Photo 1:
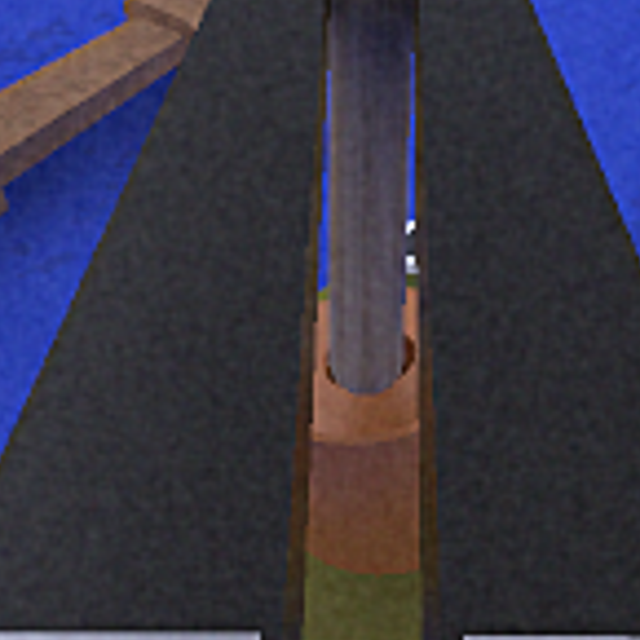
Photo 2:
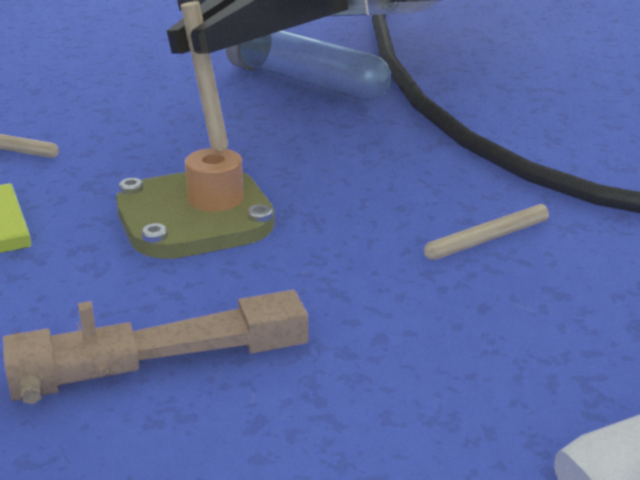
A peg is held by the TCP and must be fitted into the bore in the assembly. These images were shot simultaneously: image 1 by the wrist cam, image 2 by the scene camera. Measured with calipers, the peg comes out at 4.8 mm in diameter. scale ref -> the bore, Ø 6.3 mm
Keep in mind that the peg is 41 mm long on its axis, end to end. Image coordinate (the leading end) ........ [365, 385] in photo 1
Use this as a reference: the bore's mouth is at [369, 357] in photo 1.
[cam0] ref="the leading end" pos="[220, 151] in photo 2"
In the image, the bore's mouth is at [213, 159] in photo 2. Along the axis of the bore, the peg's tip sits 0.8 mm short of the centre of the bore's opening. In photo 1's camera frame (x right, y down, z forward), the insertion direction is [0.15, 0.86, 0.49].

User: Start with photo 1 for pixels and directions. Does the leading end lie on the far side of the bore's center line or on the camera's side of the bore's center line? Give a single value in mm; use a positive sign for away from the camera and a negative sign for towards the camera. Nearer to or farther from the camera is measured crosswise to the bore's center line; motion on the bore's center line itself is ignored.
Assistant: -4

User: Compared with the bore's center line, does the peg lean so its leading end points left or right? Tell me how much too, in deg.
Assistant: 10° left

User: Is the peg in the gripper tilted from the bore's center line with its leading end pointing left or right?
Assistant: Left

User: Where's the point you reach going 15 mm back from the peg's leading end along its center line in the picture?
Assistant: [368, 199]

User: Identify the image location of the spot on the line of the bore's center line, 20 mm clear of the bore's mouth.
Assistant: [318, 112]

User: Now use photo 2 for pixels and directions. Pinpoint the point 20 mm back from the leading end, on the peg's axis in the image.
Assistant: [206, 82]

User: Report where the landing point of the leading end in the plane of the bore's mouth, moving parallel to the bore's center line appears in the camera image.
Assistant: [221, 154]

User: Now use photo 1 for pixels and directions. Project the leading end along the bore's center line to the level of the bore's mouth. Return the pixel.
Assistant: [367, 395]
